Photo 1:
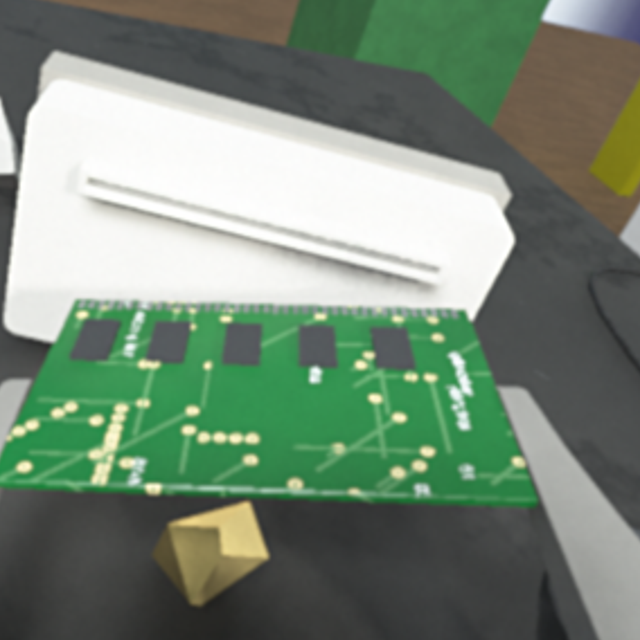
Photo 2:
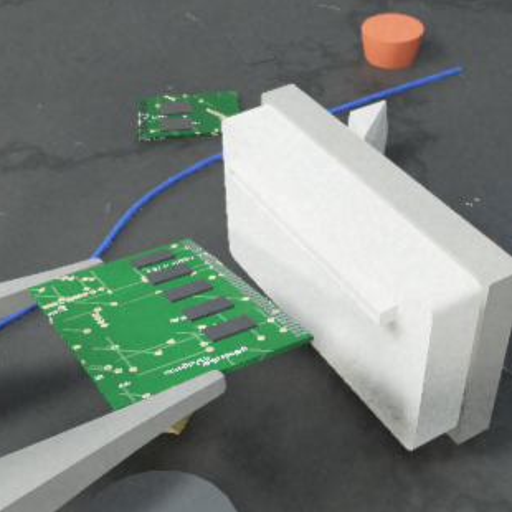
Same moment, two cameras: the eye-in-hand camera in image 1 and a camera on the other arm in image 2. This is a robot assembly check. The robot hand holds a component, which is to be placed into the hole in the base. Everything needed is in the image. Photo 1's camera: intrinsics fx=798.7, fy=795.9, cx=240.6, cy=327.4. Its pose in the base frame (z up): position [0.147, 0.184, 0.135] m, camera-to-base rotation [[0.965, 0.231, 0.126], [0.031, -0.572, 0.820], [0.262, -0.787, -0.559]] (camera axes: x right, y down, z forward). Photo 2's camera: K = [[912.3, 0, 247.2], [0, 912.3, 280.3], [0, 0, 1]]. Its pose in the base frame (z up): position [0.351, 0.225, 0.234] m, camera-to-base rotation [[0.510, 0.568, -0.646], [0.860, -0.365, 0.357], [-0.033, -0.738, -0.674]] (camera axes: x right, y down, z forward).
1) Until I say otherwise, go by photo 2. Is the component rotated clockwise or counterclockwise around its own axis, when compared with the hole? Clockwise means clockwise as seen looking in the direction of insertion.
Counterclockwise
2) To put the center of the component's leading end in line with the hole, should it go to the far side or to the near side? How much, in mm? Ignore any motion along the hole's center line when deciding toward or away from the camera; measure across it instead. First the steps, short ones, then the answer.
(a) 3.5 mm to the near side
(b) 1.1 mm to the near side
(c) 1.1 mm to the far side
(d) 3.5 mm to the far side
Photo 2: leading end at (244, 283), hole at (296, 237)
Photo 1: leading end at (268, 306), hole at (267, 229)
Let g be the gap along the axis, d the offset away from photo 2's camera, and s the offset downward in photo 2
s ≈ 6.7 mm
In photo 2 it looks 19.5 mm out along the axis: 0.91 g + 0.42 d - 0.01 s = 19.5
In photo 1 it looks 0.2 mm across the axis (right is positive): -0.87 d + 0.49 s = 0.2
Solving: g = 19.9 mm, d = 3.5 mm
Answer: a
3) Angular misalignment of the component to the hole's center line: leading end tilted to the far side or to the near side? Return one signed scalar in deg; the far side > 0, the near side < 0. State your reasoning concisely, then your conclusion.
If it were straight, the component would be seen about 69° from end-on
It's seen about 69° from end-on
Its tail end leans 69 - 69 = 0°
Answer: 0
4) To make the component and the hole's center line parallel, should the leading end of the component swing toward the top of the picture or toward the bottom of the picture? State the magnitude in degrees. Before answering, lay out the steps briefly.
Leading end at (244, 283)
50 mm back along its center line: (88, 335)
If it were straight, that would be at (92, 347)
The difference has a component of 12.7 px toward the top of the picture
At about 3.54 px/mm, that's 12.7 / 3.54 = 3.6 mm
Its tail end leans asin(3.6 / 50) = 4° that way, so its leading end points toward the bottom of the picture
Answer: Up, 4 deg
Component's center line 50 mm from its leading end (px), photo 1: (259, 465)
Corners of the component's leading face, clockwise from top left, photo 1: (84, 298), (456, 307), (455, 314), (84, 305)
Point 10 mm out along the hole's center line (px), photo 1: (267, 251)
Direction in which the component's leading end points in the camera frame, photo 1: [0.06, -0.51, 0.86]
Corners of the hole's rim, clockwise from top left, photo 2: (231, 171), (373, 311), (373, 317), (231, 176)
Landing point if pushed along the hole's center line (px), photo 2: (299, 259)
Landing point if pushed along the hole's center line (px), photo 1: (268, 258)
